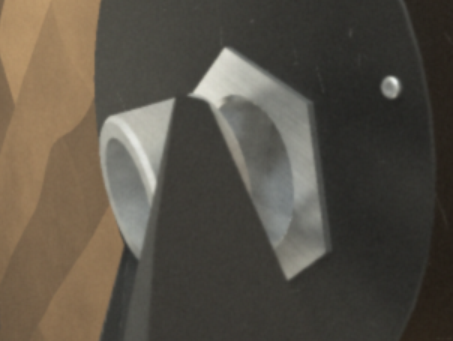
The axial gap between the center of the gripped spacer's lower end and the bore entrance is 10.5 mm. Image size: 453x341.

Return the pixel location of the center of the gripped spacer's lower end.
x=210, y=166

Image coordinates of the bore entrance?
x=240, y=174

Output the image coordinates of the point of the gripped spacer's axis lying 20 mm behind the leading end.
x=137, y=191

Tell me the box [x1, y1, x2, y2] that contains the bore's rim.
[199, 99, 290, 250]

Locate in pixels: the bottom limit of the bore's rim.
x=255, y=250

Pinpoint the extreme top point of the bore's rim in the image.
x=226, y=101

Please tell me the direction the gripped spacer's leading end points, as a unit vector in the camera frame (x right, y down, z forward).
[0.89, -0.24, 0.38]

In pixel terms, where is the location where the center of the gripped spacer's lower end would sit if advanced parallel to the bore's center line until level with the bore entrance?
x=245, y=160

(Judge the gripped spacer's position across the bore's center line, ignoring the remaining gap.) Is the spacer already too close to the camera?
Yes

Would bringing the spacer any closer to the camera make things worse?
Yes

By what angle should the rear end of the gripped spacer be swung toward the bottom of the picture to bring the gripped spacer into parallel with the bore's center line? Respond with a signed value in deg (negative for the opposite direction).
-7

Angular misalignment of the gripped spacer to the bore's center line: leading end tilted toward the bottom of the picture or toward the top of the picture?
Up

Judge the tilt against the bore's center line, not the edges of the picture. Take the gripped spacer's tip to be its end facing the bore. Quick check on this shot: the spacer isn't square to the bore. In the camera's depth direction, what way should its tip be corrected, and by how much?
Away from the camera, 9°
